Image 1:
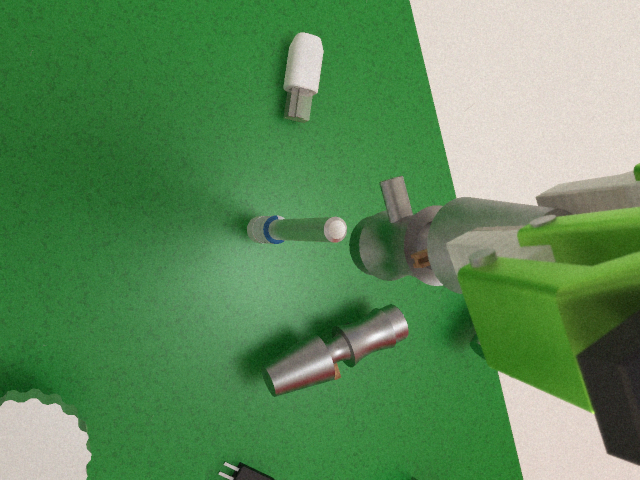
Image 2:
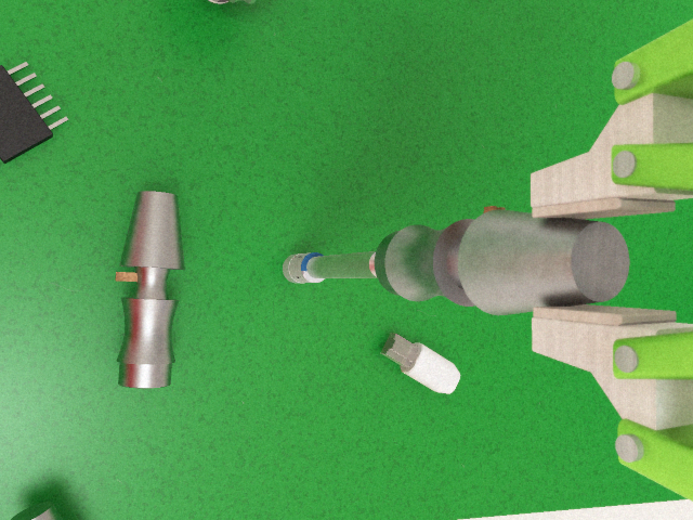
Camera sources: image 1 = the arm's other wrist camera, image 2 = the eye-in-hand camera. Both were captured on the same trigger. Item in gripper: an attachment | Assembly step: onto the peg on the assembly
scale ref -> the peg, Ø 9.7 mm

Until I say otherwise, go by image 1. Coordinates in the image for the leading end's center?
(375, 245)

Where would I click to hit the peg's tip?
(337, 229)

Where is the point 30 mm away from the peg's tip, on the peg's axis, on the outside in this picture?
(378, 229)

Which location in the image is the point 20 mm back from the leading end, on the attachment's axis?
(409, 245)

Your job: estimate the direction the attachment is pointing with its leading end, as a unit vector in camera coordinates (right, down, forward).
[-0.43, 0.01, 0.90]

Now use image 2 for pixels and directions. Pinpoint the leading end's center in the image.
(402, 263)

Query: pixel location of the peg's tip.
(383, 264)

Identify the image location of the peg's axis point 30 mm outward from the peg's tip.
(429, 261)

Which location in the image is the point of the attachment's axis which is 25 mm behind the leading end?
(449, 262)

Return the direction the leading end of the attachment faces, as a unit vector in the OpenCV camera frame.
[-0.43, 0.01, 0.90]

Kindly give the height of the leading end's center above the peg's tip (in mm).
24.0

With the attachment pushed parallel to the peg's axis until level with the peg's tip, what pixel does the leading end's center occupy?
(368, 264)

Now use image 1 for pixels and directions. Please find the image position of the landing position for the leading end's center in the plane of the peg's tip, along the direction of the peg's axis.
(342, 243)

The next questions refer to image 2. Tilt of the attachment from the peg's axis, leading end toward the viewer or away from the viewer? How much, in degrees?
1° toward

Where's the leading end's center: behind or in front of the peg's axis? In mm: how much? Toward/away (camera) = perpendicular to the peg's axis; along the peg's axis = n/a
5.8 mm in front

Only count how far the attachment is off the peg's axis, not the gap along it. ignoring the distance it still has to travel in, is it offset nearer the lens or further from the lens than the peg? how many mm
nearer the lens, 5.8 mm

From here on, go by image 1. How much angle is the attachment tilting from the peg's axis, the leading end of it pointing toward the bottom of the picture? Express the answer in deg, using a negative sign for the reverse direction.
1

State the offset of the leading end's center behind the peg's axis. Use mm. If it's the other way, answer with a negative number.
2.6

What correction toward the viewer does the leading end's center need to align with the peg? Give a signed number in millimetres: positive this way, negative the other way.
2.6
